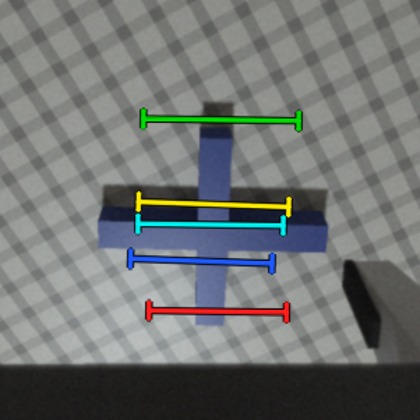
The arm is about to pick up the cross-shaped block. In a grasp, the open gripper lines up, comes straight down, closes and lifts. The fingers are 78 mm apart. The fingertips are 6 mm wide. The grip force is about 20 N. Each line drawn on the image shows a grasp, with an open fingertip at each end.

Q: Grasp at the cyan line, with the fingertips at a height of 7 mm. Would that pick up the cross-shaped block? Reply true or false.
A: false
